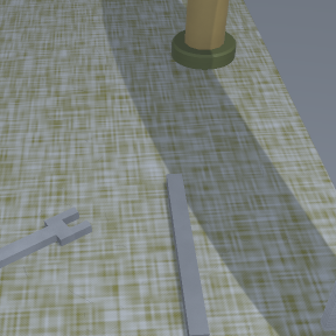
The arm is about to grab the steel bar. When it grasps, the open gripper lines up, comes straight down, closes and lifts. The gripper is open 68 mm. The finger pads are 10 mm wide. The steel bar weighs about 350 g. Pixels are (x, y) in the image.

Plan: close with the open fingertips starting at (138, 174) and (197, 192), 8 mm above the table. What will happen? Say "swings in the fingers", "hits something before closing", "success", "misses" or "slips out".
swings in the fingers
